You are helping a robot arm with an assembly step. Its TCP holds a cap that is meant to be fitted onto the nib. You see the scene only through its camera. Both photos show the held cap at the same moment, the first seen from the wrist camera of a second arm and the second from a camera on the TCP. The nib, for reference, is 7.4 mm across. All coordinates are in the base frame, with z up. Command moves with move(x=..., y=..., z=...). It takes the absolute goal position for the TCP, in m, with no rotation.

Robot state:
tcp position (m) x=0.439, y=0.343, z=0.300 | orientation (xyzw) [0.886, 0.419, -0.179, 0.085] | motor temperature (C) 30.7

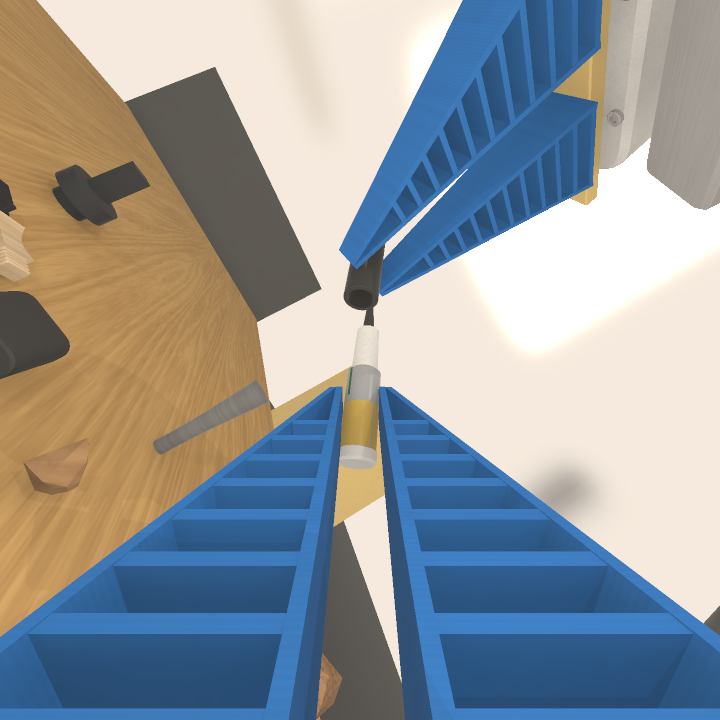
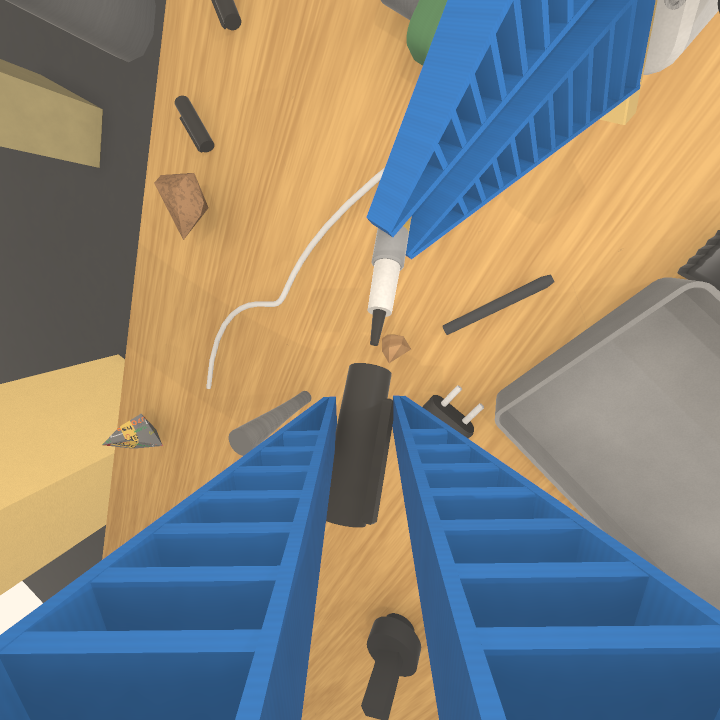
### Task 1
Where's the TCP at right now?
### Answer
x=0.439, y=0.343, z=0.300
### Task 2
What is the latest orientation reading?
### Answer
[0.886, 0.419, -0.179, 0.085]
